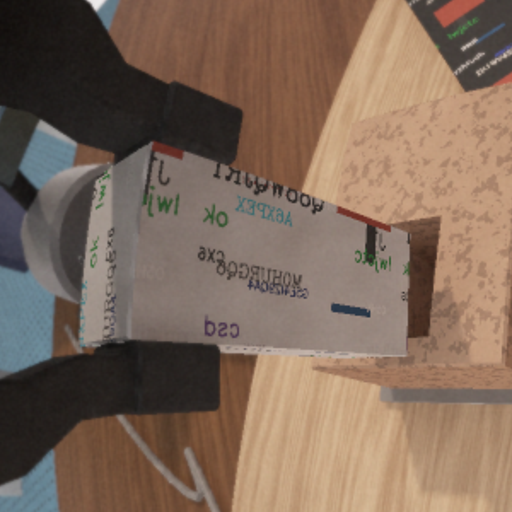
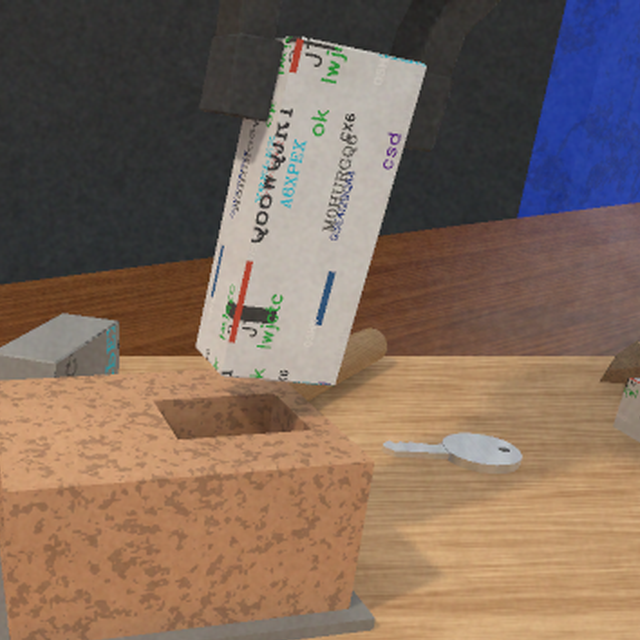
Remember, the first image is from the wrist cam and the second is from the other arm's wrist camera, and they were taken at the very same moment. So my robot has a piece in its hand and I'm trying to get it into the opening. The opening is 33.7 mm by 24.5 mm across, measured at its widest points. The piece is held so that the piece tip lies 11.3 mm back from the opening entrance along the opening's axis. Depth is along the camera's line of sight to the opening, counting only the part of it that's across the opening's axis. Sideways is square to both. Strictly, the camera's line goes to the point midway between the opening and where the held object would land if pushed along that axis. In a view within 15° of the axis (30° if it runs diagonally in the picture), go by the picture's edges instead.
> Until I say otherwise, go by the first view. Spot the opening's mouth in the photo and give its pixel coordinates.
[396, 278]
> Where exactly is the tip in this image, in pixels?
[375, 297]
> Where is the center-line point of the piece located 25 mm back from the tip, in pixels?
[305, 283]
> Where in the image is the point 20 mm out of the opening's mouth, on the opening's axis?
[350, 254]
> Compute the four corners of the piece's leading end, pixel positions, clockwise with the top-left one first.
[348, 246], [409, 236], [406, 354], [344, 356]
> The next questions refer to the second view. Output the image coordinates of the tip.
[262, 367]
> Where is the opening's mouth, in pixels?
[229, 414]
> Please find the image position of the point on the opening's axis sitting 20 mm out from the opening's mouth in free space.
[235, 338]
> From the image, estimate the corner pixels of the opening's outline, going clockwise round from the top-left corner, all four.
[152, 400], [273, 393], [312, 430], [178, 439]
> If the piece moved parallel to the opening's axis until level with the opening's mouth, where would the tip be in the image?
[258, 408]
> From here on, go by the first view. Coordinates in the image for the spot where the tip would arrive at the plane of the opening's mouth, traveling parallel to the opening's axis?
[400, 308]
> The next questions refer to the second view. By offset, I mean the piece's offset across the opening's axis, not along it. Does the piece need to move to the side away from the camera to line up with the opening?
No
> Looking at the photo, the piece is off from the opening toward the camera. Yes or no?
No
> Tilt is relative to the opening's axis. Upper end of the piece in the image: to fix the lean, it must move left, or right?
left
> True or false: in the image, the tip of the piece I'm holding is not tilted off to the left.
False
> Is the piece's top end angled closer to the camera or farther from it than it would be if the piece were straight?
It's angled farther from the camera.
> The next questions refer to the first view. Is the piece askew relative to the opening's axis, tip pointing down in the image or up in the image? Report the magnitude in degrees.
8° up
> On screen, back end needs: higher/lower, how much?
Higher, 8°
